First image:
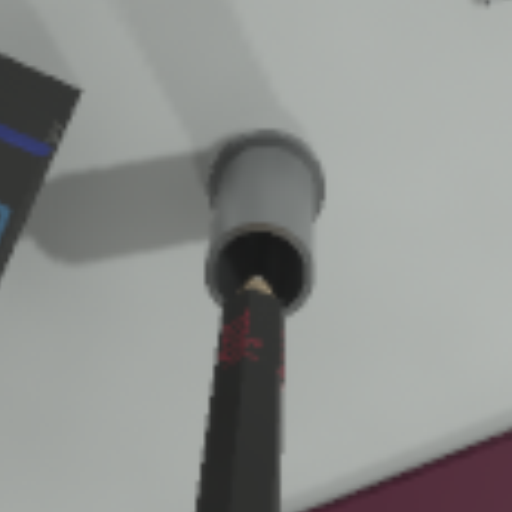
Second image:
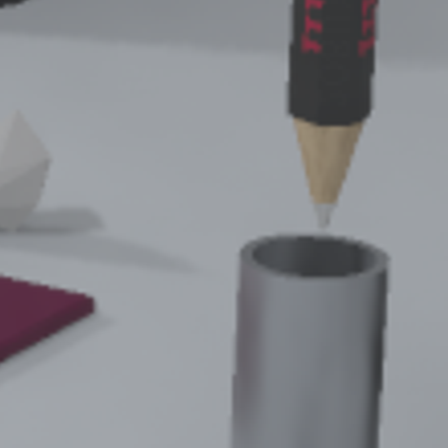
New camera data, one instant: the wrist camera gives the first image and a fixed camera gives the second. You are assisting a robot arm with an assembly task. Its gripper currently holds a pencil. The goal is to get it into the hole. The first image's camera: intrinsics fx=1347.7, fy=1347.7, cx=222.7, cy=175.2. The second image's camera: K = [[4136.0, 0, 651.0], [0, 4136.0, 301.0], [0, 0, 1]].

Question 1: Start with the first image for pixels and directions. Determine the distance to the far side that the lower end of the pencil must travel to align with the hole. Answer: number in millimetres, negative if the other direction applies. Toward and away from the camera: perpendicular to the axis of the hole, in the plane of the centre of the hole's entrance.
1.0

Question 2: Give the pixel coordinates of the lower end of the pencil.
(257, 278)

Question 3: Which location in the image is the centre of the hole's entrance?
(259, 273)

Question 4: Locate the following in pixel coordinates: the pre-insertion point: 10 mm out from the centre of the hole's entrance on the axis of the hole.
(257, 301)

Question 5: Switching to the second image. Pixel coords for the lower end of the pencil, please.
(322, 228)

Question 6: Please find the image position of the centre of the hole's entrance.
(314, 257)

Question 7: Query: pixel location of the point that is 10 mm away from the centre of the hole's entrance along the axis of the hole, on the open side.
(319, 173)

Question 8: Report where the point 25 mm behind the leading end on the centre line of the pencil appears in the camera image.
(334, 16)

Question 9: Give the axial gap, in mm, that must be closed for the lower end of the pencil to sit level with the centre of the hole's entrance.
3.8 mm

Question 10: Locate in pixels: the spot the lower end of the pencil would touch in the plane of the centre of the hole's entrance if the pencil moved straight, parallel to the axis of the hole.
(321, 259)

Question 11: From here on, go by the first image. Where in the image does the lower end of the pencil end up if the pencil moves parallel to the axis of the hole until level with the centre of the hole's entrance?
(258, 268)
